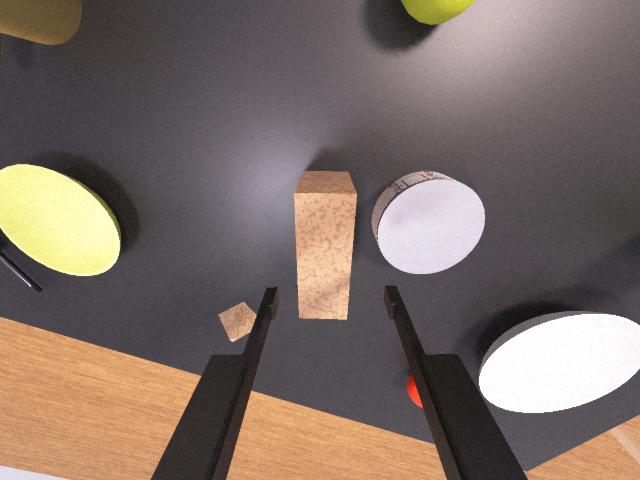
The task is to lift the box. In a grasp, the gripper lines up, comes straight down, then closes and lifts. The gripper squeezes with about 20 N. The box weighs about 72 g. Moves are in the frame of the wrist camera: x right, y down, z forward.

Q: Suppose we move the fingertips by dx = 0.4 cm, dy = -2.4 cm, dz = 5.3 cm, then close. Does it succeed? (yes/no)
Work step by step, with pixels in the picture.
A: Open fingertips: (295, 249) and (371, 248)
Their height above the table: 4.6 cm
Way in: clear.
The fingers overlap it by 2.6 cm from their tips.
Width at the pads: 3.8 cm
Once gripped, the pads press on it head-on.
Weight: about 72 g
Center of mass: (324, 241), 0.2 cm horizontally from the middle of where it's gripped
The pads can hold that.
Answer: yes

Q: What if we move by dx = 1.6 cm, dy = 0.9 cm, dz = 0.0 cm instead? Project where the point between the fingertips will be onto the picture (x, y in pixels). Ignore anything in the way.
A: (358, 308)

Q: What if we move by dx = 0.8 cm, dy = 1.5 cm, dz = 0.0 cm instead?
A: (344, 318)

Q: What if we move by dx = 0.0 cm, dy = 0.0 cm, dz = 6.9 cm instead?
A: (327, 275)

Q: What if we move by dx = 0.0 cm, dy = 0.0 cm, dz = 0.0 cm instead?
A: (330, 293)
